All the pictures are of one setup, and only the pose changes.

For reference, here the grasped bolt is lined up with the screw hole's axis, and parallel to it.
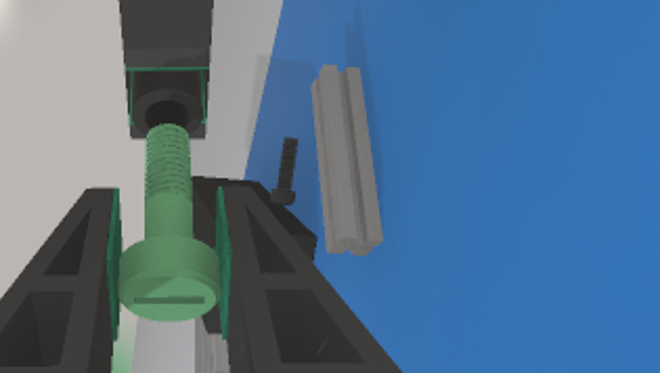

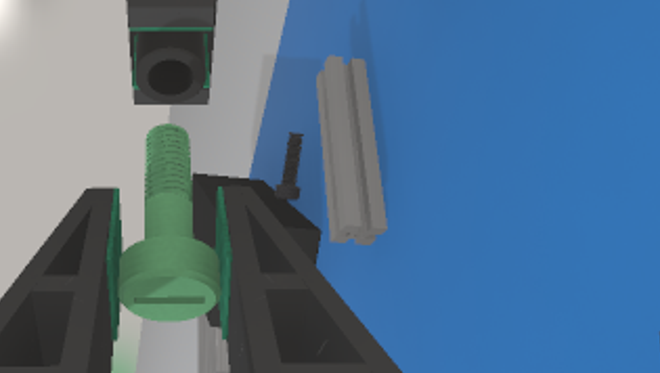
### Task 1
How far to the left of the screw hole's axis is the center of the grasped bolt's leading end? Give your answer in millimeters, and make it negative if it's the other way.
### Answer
0.5
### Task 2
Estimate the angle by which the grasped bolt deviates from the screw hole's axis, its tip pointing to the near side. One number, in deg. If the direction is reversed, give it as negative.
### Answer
1
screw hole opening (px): [170, 78]

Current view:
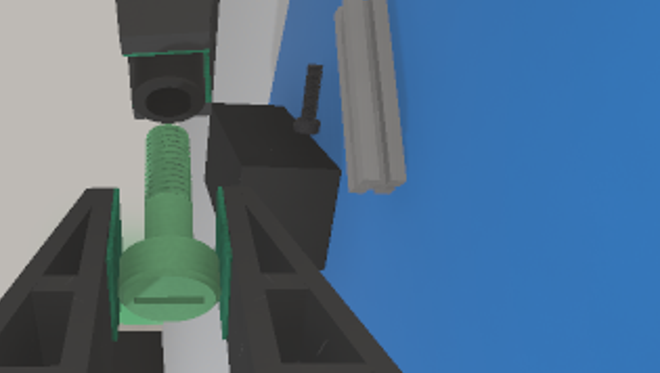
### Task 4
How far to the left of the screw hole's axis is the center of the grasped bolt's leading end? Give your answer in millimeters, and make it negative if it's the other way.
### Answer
0.3
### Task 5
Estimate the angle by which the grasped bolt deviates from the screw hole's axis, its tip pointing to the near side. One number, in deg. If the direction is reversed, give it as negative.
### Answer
-8
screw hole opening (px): [168, 102]

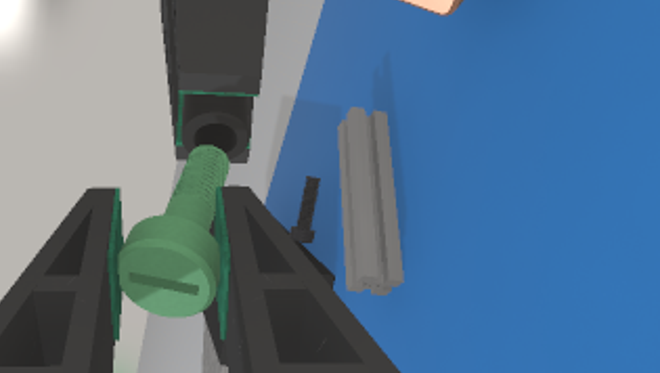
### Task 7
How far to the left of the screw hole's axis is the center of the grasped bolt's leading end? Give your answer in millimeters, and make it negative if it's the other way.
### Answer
1.1
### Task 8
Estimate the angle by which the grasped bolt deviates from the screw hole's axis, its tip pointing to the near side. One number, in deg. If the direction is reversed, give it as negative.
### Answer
-12
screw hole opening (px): [215, 139]

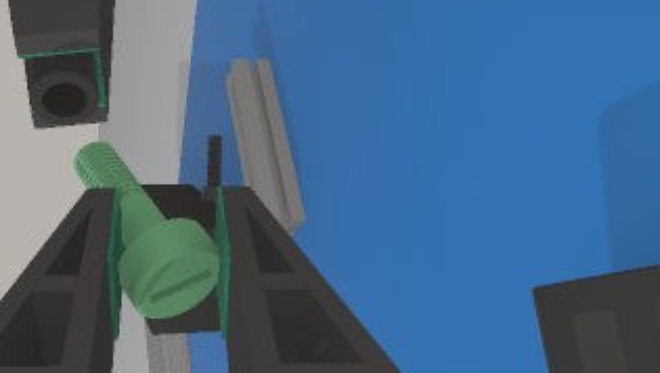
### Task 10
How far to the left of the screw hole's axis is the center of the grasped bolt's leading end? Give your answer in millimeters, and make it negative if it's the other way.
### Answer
-4.5
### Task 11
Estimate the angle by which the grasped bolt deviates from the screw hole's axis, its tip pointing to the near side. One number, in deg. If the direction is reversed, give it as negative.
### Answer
-7
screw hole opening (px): [64, 100]

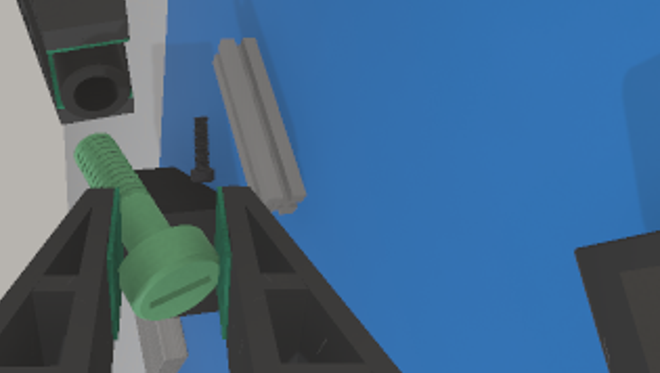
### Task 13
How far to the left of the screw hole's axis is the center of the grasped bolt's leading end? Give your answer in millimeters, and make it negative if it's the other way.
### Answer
2.7
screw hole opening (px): [96, 94]
